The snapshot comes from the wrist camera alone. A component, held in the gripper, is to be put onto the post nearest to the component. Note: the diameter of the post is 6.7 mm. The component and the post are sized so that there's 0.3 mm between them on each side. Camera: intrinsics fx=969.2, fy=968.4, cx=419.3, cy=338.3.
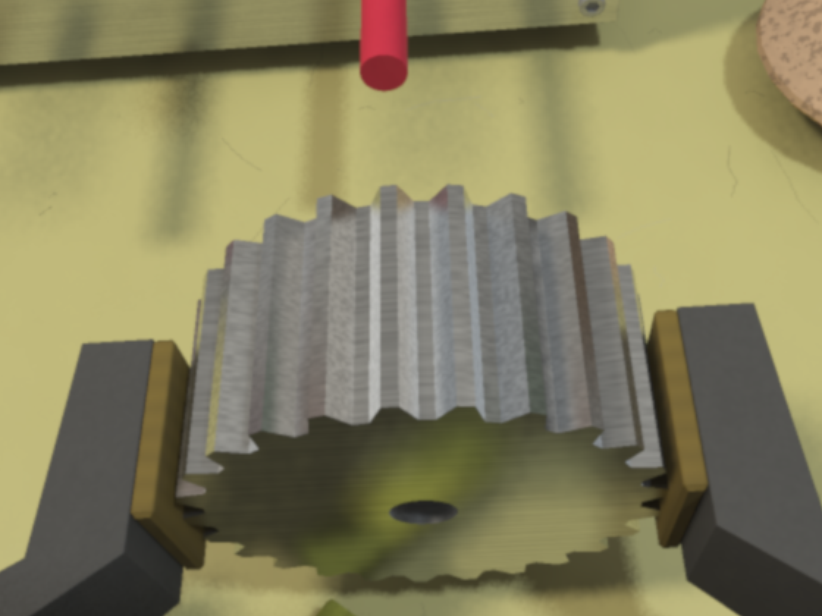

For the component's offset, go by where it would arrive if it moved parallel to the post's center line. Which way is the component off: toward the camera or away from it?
Away from the camera, 2 mm.

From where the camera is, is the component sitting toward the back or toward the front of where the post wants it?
back

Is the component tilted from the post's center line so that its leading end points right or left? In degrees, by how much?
0.1° left

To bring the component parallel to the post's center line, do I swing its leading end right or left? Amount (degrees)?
0.1° right

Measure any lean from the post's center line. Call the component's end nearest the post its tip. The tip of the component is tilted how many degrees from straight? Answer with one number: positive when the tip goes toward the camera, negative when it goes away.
+1.8°

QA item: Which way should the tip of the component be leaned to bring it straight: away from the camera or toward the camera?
The tip should be leaned 1.8° away from the camera.

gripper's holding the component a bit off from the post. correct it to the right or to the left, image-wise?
to the left

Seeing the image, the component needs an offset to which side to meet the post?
The left
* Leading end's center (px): [419, 322]
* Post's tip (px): [383, 73]
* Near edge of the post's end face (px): [383, 54]
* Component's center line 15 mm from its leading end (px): [421, 437]
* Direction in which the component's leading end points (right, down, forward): [-0.02, -0.86, 0.50]
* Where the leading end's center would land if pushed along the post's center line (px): [413, 82]
